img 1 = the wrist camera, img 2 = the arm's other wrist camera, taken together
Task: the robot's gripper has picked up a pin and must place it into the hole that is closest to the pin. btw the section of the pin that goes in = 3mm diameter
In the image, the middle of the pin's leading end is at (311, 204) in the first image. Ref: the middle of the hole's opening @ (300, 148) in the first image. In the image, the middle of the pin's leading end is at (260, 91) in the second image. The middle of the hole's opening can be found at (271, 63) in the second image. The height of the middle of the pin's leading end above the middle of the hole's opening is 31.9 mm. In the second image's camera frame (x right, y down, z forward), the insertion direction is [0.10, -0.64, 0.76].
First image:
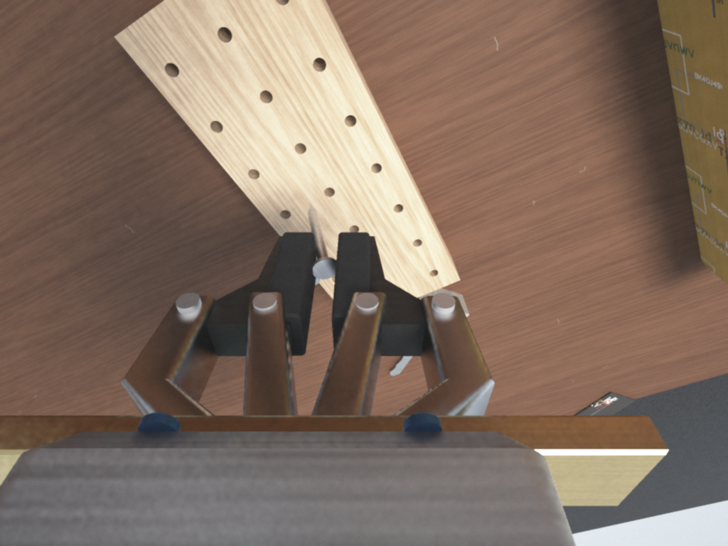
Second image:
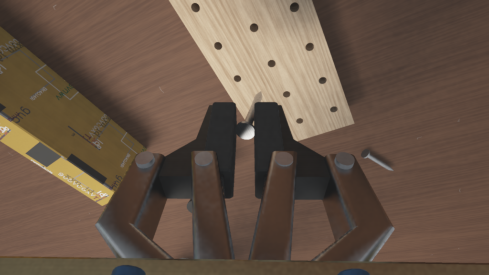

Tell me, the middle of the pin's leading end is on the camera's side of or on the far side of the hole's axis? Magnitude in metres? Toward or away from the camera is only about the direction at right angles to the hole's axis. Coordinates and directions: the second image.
camera's side, 0.0028 m
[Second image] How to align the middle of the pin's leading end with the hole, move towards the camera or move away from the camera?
away
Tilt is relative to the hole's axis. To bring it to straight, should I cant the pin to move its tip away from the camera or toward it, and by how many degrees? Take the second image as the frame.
Tip toward the camera, 3°
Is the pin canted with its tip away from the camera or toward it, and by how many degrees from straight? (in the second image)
Tip away from the camera, 3°
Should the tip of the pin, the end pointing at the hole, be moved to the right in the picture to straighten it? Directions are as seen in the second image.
No
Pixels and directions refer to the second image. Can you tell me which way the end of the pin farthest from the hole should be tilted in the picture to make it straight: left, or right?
Right
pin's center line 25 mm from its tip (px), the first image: (323, 261)
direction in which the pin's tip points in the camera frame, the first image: [-0.22, -0.69, 0.69]
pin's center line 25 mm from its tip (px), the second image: (247, 126)
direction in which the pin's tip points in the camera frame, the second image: [0.24, -0.58, 0.78]
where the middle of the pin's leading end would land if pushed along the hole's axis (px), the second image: (263, 58)
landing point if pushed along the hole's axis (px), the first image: (312, 156)
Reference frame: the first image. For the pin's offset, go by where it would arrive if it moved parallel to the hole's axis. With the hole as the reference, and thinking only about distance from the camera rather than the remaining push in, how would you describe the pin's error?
Further from the camera than the target
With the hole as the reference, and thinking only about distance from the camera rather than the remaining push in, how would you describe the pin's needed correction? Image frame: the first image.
Closer to the camera
